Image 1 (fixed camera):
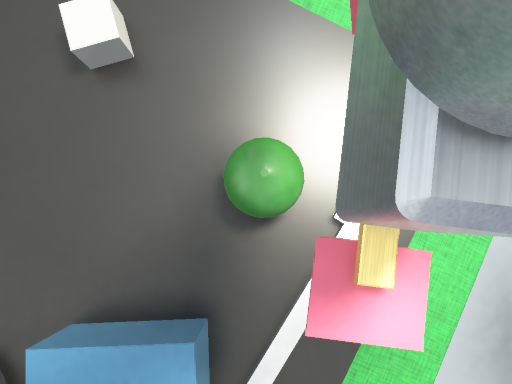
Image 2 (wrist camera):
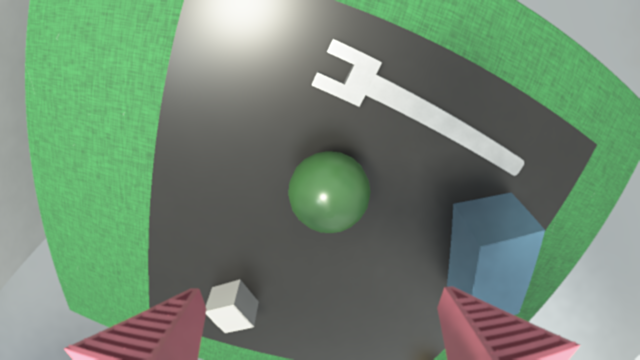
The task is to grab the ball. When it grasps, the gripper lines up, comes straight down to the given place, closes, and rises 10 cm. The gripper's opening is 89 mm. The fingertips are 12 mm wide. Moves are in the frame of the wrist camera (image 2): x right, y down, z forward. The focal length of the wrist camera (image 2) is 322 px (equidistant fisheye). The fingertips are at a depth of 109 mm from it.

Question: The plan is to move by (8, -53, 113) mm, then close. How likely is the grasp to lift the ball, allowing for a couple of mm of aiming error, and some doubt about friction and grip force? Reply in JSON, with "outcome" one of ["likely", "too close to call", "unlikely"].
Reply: {"outcome": "unlikely"}
